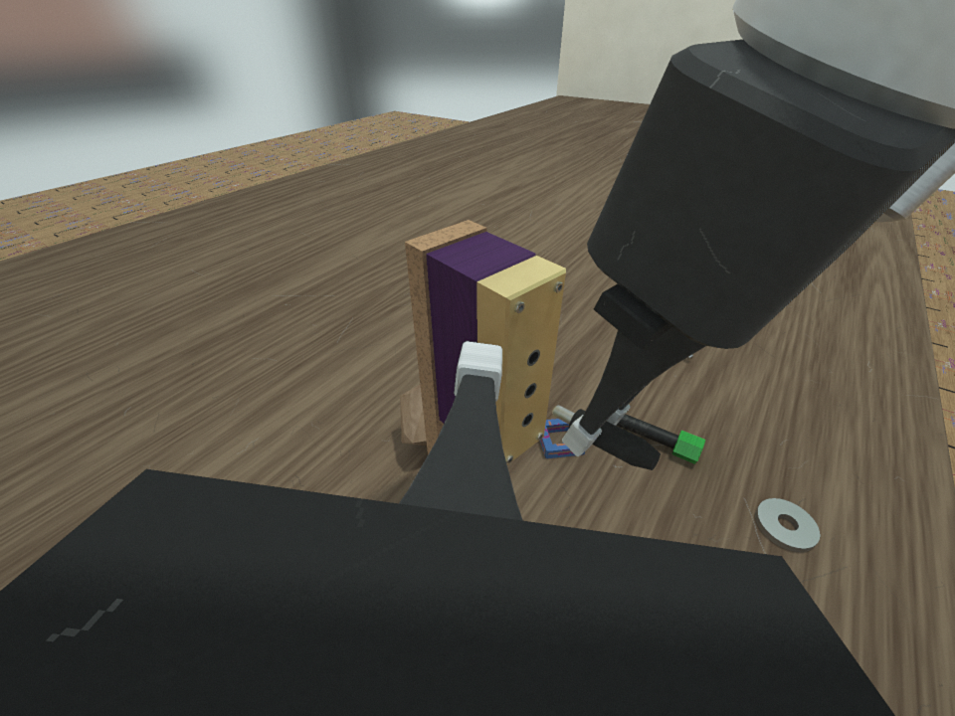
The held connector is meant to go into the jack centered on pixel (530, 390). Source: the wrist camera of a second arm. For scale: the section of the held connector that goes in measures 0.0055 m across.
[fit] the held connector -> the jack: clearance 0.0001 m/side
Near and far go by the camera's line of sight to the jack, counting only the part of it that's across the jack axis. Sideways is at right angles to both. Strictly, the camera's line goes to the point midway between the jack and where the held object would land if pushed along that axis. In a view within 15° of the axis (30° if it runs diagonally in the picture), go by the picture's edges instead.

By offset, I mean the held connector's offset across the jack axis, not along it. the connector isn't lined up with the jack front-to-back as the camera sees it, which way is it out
back, away from the camera

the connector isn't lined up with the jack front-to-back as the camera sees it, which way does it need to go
forward, toward the camera

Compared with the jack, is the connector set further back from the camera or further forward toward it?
Further back

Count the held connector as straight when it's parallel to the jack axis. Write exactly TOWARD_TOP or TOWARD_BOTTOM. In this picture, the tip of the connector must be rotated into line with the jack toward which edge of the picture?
TOWARD_TOP

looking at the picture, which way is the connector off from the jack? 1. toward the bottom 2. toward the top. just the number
1

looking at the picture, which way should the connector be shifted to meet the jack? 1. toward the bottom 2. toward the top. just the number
2
